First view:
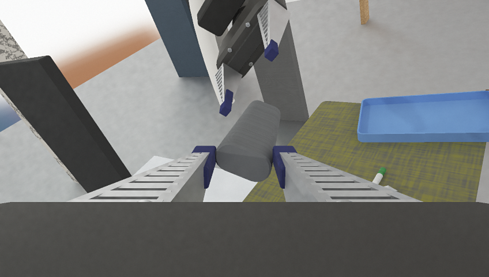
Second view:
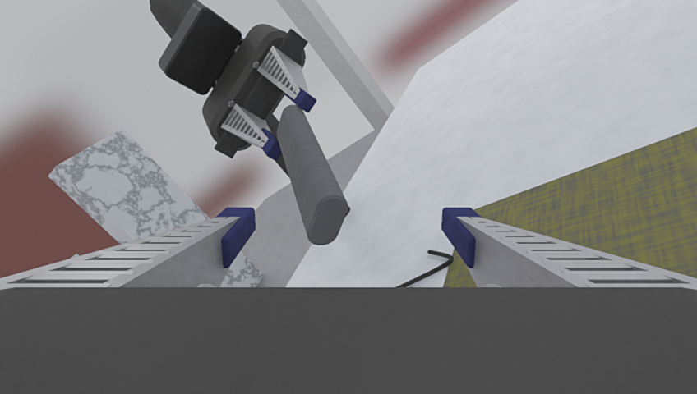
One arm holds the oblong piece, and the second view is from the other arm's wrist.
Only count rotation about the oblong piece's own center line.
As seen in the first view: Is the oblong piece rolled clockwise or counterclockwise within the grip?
clockwise
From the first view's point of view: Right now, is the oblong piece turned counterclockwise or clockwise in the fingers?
clockwise
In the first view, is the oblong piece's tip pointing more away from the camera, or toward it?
away
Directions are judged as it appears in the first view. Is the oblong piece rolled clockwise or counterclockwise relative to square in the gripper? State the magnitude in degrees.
20.0 degrees clockwise
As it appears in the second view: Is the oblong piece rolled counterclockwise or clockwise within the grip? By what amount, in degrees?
20.0 degrees counterclockwise
